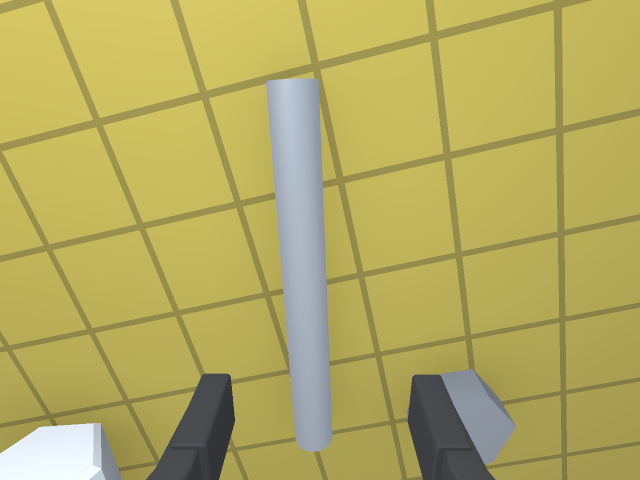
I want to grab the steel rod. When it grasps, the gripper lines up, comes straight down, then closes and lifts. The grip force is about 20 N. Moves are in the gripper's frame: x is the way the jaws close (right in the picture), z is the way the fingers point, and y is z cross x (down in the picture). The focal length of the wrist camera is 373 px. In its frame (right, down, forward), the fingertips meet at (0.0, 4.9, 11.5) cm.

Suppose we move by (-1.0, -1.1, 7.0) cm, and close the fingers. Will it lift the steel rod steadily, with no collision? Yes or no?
Yes
